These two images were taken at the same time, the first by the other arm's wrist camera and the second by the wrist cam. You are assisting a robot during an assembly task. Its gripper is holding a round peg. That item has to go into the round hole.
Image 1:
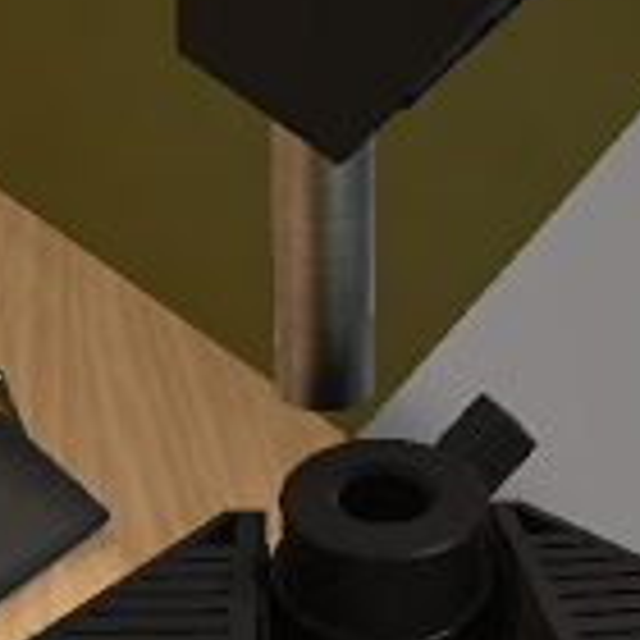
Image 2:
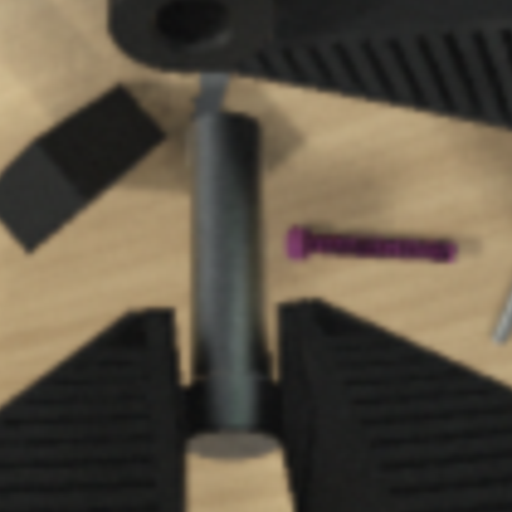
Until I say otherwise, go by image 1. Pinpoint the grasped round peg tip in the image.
[324, 390]
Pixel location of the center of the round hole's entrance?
[384, 491]
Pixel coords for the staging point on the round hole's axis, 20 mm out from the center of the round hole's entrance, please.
[388, 305]
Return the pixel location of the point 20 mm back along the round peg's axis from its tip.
[323, 176]
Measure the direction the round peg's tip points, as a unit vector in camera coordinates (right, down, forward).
[0.03, 0.88, 0.48]
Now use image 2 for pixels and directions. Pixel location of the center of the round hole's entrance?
[192, 25]
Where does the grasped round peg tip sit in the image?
[225, 131]
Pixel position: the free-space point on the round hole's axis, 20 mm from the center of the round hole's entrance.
[203, 167]
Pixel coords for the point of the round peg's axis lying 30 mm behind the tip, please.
[230, 372]
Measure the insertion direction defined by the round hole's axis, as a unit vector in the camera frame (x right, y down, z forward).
[-0.01, -0.86, 0.51]
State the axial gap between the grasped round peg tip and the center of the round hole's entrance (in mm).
12.1 mm
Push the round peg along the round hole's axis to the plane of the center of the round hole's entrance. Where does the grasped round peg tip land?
[218, 50]
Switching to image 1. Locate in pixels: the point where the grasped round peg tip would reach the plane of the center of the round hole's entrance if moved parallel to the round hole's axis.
[325, 498]
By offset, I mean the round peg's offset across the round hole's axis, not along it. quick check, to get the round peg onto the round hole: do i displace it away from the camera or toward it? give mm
away from the camera, 1.3 mm
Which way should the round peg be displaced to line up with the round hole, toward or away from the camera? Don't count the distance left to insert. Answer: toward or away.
away
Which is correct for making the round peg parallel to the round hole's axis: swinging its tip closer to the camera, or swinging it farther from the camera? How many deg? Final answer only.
farther, 3 degrees
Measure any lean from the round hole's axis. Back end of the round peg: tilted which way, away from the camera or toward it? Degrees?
Away from the camera, 3°
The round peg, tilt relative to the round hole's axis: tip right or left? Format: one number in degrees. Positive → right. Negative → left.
0
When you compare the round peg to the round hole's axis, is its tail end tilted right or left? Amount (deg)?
0 degrees
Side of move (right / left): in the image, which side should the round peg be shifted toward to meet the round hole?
Right
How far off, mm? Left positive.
5.7 mm
